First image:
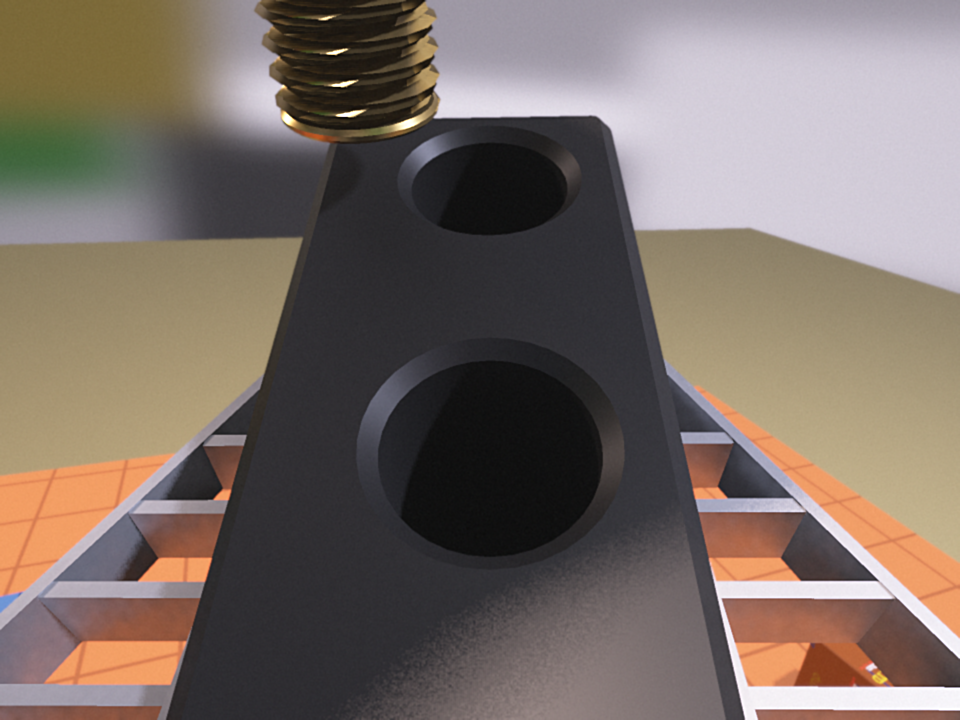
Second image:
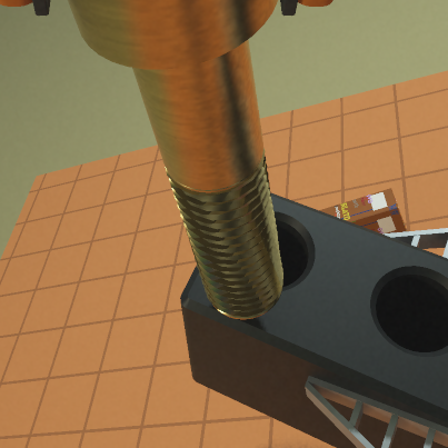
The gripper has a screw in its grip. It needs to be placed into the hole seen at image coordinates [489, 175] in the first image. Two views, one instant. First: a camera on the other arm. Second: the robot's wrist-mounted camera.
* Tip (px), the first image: (361, 112)
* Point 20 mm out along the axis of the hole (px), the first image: (487, 17)
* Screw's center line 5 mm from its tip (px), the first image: (355, 70)
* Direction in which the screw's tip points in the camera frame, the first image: [0.00, 0.73, 0.68]
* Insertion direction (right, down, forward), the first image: [0.02, 0.63, 0.78]
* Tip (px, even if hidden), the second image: (244, 285)
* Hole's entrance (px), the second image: (269, 250)
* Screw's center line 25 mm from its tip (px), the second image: (232, 232)
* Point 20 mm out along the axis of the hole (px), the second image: (273, 214)
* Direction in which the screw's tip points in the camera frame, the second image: [0.18, 0.60, 0.78]
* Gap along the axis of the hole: 9 mm
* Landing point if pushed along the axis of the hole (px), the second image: (244, 298)
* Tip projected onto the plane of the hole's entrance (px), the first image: (372, 173)
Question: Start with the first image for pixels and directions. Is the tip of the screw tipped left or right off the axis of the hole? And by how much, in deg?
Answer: 2 degrees left
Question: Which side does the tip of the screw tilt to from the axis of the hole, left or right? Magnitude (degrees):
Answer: 2 degrees left
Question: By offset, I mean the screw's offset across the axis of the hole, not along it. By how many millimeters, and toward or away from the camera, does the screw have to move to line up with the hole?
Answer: 3 mm toward the camera.
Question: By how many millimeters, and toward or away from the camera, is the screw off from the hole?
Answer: 3 mm away from the camera.
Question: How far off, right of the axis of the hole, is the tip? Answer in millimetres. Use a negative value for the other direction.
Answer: -16
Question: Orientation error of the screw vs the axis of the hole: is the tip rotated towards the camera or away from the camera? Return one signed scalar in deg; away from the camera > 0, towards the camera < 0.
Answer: -8
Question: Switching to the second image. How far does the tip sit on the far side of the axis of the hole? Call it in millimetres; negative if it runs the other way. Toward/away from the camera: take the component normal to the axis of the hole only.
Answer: -15
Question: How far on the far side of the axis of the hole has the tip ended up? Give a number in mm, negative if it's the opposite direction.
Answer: -15
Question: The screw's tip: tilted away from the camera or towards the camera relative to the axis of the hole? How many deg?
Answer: 4 degrees towards
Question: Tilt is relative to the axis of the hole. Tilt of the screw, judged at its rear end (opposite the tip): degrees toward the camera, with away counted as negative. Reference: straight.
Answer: -4°
